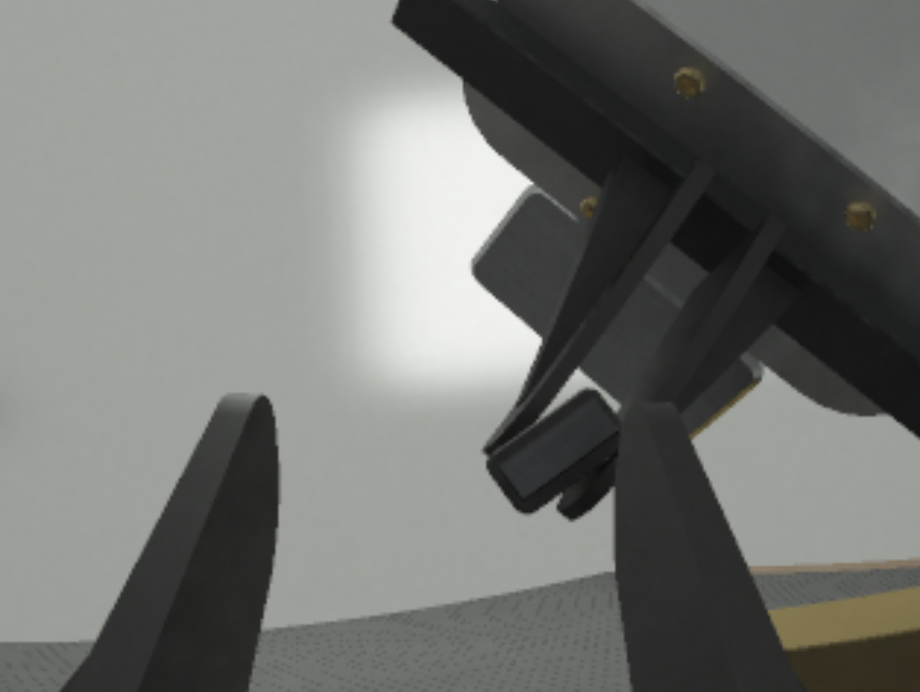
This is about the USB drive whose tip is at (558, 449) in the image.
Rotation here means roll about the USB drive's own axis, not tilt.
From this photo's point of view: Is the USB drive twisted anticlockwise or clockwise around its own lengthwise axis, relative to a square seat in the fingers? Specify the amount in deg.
clockwise, 15 degrees
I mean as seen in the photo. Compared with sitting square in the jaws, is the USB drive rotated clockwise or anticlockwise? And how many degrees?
clockwise, 15 degrees
